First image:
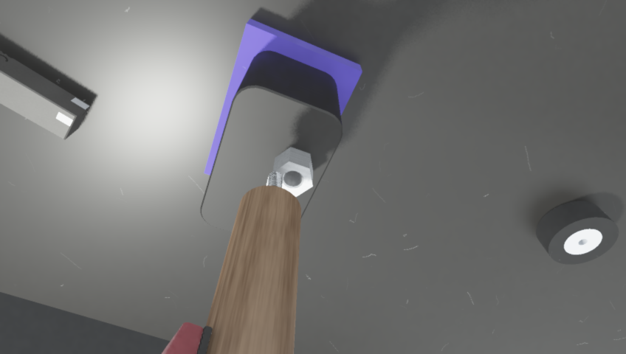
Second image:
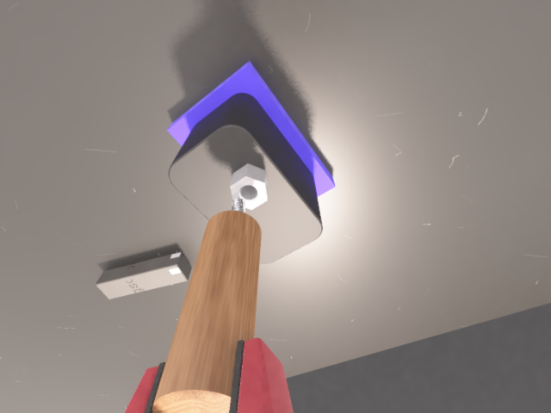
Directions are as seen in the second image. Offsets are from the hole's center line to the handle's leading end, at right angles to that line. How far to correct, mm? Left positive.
-3.4 mm
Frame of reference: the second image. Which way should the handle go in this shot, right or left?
It should go right.
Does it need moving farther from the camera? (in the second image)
No.
